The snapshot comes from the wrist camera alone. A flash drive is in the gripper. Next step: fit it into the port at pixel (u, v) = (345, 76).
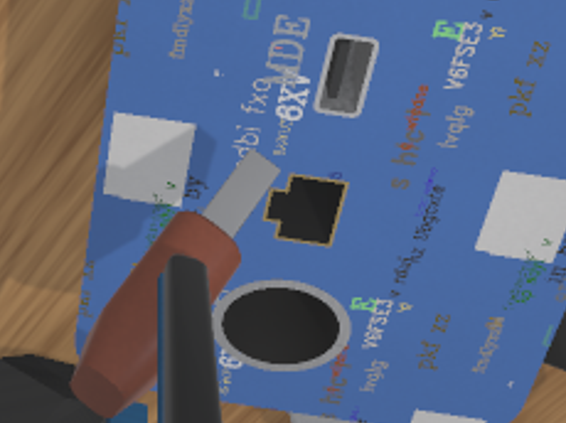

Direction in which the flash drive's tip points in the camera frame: [0.55, -0.57, 0.61]
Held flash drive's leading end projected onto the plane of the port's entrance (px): [255, 94]
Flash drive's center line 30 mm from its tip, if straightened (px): [243, 388]
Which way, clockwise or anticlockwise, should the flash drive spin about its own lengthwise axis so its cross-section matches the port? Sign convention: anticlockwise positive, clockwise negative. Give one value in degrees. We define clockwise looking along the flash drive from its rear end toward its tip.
12.9
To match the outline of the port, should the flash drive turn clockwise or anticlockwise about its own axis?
Anticlockwise
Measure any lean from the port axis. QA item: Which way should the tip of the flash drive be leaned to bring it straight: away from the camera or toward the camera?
The tip should be leaned 7.2° away from the camera.
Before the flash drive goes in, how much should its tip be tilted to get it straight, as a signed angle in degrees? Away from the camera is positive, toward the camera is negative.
+7.2°
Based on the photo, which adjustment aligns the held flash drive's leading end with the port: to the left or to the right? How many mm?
Right, 12 mm
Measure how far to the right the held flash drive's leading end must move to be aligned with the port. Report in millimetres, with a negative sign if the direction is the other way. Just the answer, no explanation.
12
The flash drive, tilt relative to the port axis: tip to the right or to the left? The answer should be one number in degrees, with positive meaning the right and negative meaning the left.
28.9
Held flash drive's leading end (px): [252, 179]
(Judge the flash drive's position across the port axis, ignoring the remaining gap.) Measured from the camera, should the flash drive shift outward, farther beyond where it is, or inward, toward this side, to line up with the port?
Inward
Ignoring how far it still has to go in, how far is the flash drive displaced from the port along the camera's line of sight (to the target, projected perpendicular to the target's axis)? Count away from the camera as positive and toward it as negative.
+3 mm
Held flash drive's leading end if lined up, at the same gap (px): [349, 161]
